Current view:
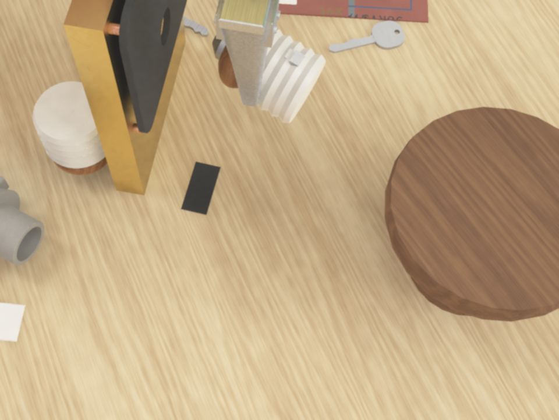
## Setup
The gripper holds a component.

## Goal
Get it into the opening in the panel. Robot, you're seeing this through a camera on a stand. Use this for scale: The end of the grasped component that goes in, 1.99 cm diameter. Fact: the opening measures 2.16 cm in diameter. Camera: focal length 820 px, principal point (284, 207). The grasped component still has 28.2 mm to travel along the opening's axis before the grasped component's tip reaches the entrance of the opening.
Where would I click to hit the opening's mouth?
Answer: (165, 26)

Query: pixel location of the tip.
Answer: (216, 37)

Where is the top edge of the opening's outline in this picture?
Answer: (168, 7)

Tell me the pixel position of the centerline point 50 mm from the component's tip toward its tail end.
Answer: (292, 83)

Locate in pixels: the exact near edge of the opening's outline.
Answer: (161, 26)

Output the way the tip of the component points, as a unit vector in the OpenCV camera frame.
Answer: [-0.86, -0.51, 0.02]

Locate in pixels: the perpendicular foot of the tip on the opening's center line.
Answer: (215, 35)

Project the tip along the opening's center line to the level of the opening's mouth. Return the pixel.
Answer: (166, 29)

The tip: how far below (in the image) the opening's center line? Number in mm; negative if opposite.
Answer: 1.3

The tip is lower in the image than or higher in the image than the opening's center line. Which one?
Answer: Lower

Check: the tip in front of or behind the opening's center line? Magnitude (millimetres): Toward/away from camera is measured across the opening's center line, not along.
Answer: Unclear from this view: somewhere between 1.0 mm in front and 11.0 mm behind. A closer look or another angle would help.

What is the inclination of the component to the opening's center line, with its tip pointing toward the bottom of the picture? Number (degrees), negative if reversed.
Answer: -21

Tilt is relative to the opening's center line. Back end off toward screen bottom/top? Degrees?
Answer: Toward screen bottom, 21°
